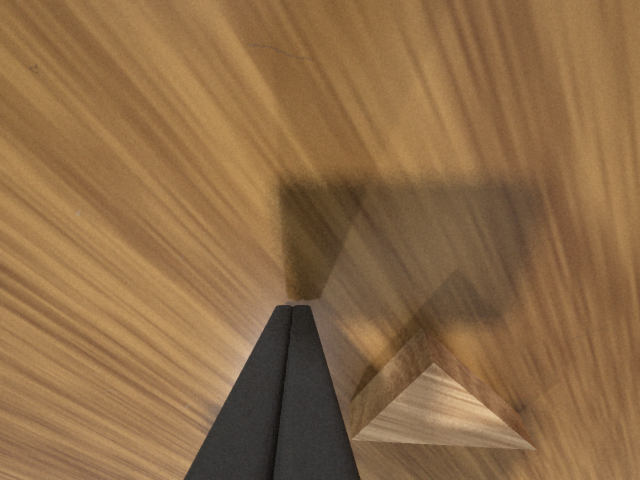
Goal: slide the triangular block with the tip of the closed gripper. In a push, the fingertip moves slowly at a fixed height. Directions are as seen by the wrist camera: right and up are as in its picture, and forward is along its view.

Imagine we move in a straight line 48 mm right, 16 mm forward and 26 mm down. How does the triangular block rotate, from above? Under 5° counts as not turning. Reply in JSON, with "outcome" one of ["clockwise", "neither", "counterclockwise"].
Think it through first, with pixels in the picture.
The push goes from (295, 322) to (445, 389).
In the picture, it goes mostly right.
The center of mass is at (436, 402).
The push's line passes above the center of mass.
Pushing right, above the center of mass, turns it clockwise.
Answer: {"outcome": "clockwise"}
